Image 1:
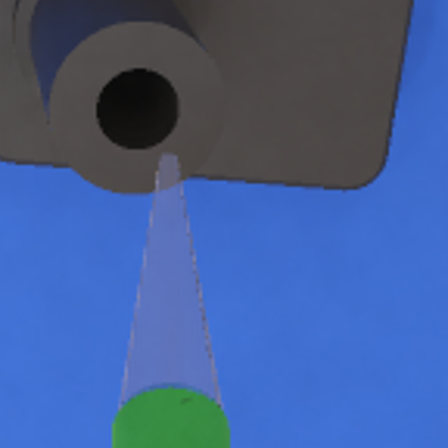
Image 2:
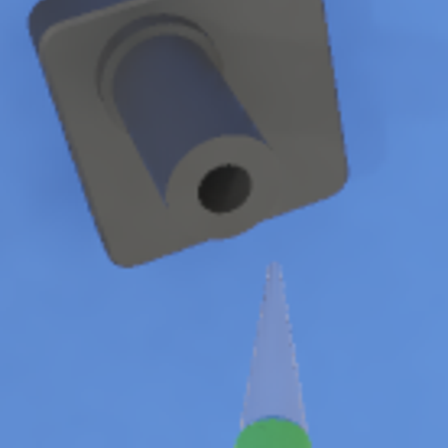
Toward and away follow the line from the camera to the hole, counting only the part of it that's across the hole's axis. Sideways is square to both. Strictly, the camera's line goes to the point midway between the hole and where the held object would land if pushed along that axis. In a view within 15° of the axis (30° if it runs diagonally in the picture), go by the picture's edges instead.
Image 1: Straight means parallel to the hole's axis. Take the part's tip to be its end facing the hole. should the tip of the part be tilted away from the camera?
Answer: yes
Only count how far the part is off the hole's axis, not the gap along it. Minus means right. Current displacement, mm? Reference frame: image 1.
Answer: -0.7 mm
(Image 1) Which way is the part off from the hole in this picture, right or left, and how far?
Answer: Right, 0.7 mm
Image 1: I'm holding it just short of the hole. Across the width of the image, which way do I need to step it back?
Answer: To the left.
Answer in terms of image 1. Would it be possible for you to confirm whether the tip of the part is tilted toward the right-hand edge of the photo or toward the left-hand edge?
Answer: It is tilted toward the right-hand edge.
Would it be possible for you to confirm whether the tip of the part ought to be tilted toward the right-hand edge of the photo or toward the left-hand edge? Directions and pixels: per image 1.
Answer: It ought to be tilted toward the left-hand edge.
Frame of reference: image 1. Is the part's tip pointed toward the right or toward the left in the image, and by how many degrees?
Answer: Toward the right, 14°
